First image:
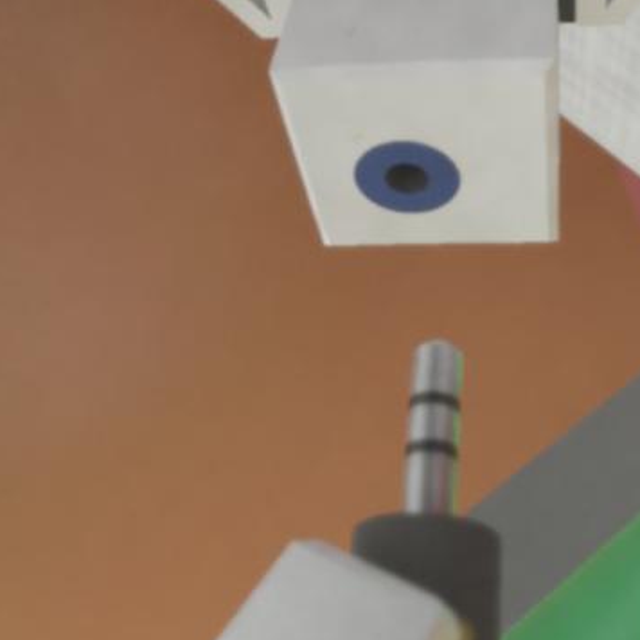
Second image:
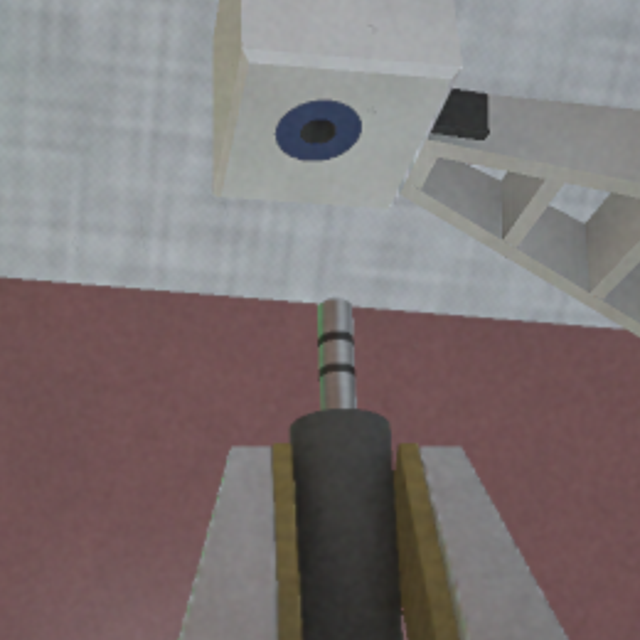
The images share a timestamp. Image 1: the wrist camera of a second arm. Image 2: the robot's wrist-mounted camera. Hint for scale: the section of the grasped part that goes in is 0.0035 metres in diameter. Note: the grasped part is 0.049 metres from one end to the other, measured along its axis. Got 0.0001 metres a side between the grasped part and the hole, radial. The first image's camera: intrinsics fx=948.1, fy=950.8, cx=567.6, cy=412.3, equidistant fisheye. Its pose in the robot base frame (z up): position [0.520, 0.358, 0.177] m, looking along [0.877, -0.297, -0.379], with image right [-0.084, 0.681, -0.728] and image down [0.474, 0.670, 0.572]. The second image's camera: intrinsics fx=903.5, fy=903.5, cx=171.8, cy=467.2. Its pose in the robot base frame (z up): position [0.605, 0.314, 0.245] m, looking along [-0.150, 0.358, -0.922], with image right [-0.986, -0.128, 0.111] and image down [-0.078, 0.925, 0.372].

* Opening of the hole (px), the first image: (407, 178)
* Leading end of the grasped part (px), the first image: (438, 350)
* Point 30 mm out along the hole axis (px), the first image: (367, 518)
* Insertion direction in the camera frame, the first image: [0.00, -0.88, 0.48]
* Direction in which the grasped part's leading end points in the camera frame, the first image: [-0.01, -0.89, 0.46]
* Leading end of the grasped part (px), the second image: (334, 303)
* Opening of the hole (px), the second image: (318, 131)
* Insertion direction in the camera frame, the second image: [0.02, -0.93, 0.37]
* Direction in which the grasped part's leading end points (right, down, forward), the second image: [0.03, -0.93, 0.36]
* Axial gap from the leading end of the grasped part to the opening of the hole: 18.1 mm
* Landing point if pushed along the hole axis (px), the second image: (326, 160)
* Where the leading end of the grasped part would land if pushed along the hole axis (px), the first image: (455, 161)
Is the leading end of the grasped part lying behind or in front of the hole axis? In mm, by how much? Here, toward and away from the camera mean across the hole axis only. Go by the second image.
4.6 mm behind
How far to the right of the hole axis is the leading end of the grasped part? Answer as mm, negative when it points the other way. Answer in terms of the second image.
+0.7
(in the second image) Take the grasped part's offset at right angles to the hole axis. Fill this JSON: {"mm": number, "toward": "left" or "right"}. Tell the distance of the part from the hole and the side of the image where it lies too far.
{"mm": 0.7, "toward": "right"}
